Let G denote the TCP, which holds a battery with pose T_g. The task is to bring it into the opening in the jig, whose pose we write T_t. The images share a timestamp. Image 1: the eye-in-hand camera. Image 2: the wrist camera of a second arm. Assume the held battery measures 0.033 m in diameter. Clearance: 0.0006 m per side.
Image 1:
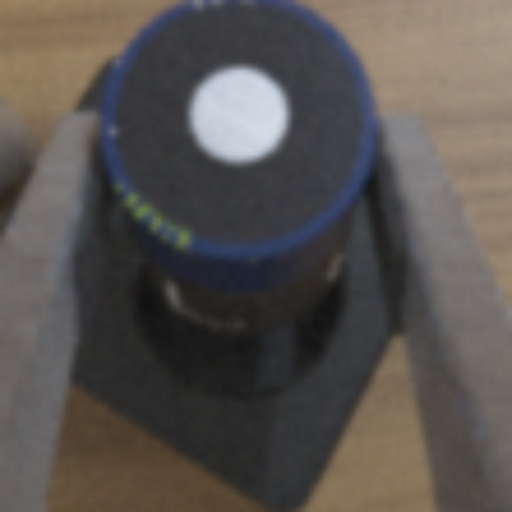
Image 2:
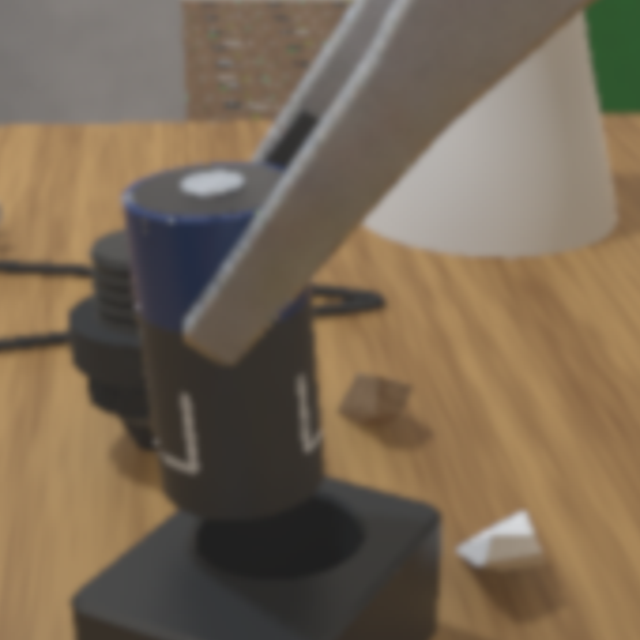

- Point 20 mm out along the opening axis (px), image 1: [239, 267]
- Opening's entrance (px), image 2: [278, 530]
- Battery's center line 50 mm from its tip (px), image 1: [239, 142]
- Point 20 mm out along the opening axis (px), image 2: [277, 445]
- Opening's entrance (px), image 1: [239, 282]
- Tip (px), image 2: [244, 478]
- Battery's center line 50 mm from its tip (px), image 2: [219, 245]
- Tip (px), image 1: [241, 229]
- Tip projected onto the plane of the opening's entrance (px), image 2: [245, 530]
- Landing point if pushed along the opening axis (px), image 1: [241, 241]
